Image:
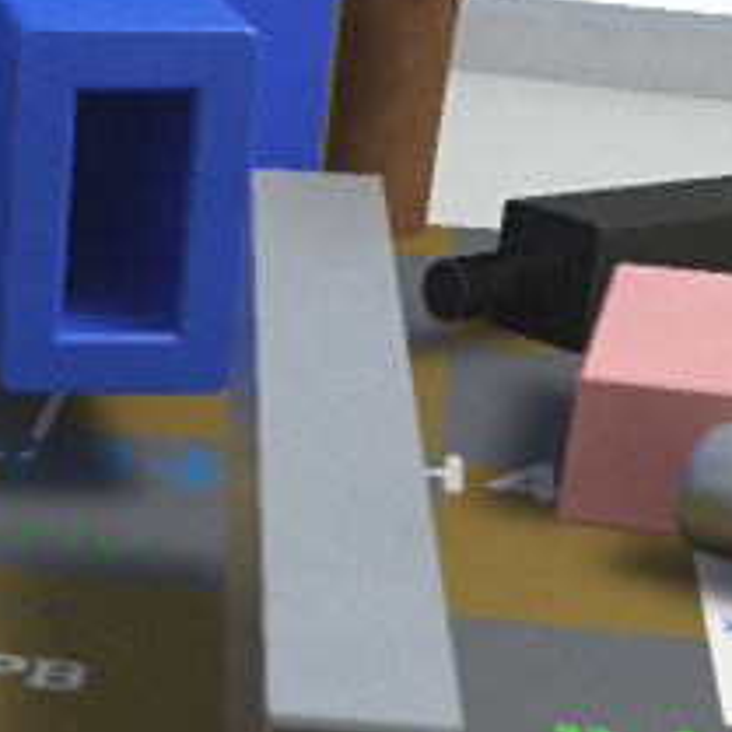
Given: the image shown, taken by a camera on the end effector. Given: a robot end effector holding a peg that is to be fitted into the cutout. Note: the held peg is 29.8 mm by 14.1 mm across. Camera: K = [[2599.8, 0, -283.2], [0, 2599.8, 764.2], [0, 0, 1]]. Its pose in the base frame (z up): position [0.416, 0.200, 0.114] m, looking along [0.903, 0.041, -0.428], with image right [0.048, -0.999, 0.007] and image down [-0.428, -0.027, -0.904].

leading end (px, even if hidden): (300, 295)
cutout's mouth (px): (127, 216)
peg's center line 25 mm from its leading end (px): (306, 384)
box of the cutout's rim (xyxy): [60, 91, 196, 336]
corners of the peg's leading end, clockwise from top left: (257, 172), (374, 178), (342, 413), (231, 405)
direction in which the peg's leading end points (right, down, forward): [0.16, -0.53, 0.83]
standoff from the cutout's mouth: 24.1 mm
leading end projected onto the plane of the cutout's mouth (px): (259, 243)
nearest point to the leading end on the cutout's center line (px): (158, 266)
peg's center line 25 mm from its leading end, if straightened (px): (350, 358)
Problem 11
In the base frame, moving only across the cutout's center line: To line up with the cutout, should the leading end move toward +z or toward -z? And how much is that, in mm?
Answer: 3.3 mm +z
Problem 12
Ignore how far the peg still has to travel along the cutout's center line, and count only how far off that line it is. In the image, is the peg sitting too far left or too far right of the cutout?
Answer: Right
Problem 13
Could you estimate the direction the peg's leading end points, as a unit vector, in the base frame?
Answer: [0.99, -0.11, 0.12]
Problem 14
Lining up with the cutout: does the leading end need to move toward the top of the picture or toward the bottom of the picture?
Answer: up
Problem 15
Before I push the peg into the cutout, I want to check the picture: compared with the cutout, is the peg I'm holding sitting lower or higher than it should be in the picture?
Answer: lower
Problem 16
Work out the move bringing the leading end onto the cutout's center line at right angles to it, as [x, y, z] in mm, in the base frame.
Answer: [-0.9, 16.6, 3.3]
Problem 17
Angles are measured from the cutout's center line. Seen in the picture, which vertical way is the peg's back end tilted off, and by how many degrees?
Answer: Down, 7°
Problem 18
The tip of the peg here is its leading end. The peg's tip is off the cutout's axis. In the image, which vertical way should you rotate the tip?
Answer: Down
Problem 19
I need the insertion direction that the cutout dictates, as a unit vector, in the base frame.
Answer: [1.00, 0.05, 0.00]
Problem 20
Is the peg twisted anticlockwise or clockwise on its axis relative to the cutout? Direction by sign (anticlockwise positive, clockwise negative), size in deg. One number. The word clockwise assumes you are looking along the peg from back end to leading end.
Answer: 0
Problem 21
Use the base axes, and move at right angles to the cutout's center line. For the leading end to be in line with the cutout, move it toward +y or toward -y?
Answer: +y
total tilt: 12 deg
